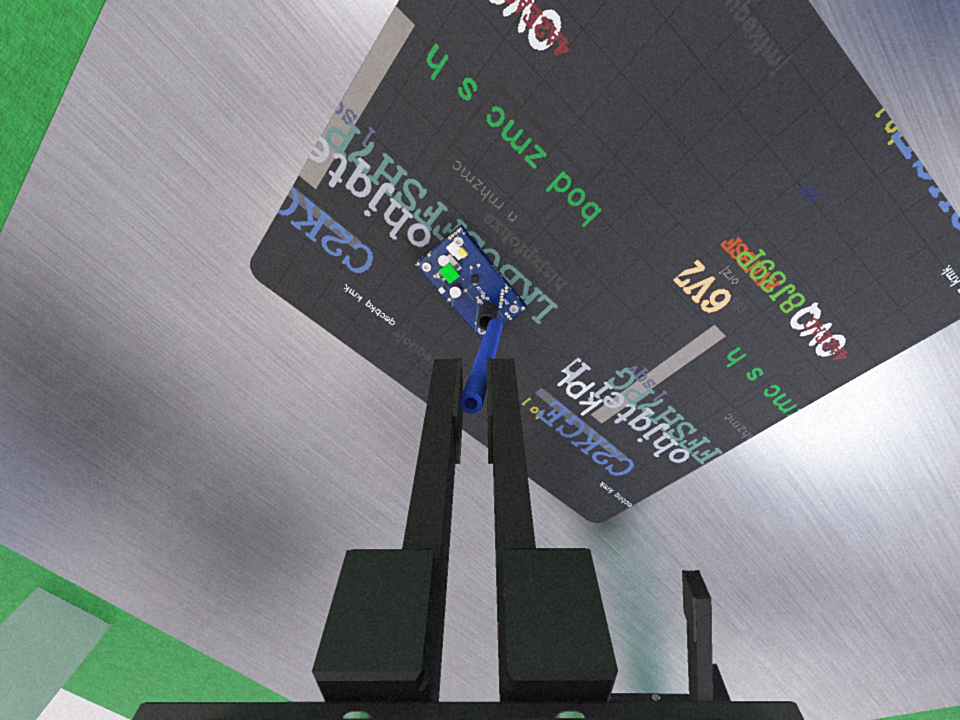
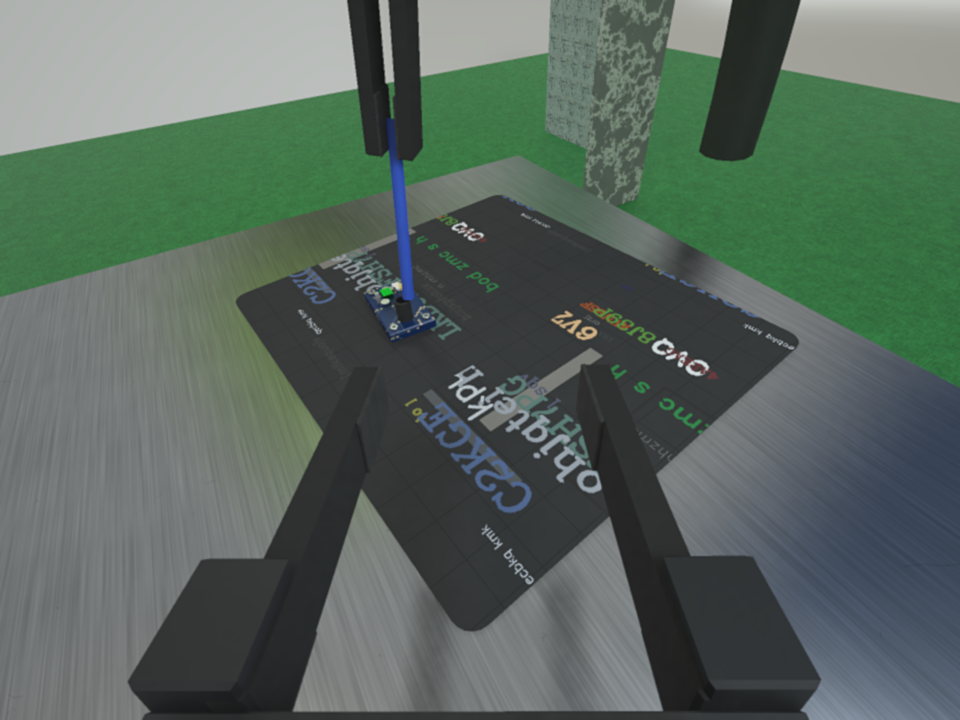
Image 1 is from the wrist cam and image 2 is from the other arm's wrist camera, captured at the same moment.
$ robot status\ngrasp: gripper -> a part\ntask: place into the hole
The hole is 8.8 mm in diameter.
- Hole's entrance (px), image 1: [486, 322]
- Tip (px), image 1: [495, 325]
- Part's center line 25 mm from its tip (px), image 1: [492, 336]
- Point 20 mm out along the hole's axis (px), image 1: [482, 338]
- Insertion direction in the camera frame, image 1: [0.12, -0.52, 0.84]
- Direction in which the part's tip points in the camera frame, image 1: [0.11, -0.31, 0.94]
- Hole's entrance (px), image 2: [401, 299]
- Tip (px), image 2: [408, 298]
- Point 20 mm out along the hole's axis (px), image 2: [396, 276]
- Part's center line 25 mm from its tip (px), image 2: [405, 264]
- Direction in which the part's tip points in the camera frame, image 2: [-0.01, 0.85, 0.52]
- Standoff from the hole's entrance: 2.3 mm
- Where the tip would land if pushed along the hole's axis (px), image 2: [409, 300]
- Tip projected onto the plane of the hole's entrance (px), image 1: [495, 323]

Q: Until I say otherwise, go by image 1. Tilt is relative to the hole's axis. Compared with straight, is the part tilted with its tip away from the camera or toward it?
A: It's tilted with its tip away from the camera.

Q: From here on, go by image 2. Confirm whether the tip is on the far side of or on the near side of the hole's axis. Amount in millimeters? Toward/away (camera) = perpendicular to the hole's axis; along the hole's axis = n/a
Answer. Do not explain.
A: Near side, 2.7 mm

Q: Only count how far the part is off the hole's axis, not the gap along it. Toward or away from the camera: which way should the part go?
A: Away from the camera
